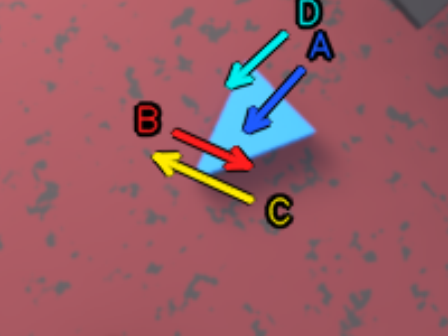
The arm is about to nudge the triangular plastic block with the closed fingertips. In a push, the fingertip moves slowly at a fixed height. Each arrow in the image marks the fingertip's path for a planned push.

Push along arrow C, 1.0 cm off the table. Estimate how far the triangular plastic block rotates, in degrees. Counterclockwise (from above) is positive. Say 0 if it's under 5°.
-27

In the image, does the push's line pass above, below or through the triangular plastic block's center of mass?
Below it

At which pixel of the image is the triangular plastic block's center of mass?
(251, 125)

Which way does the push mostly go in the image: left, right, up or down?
left

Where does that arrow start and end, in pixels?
From (250, 199) to (157, 156)
